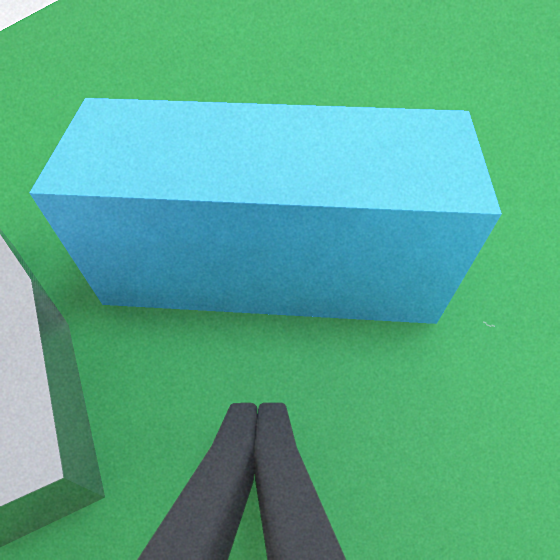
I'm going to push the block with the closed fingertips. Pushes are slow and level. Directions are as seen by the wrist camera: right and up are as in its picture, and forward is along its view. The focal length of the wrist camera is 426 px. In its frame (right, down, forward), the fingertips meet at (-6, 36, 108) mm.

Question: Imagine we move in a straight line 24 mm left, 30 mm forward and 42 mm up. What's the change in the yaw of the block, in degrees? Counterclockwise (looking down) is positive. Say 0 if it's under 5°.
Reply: -18

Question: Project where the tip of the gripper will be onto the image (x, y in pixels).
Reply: (189, 261)
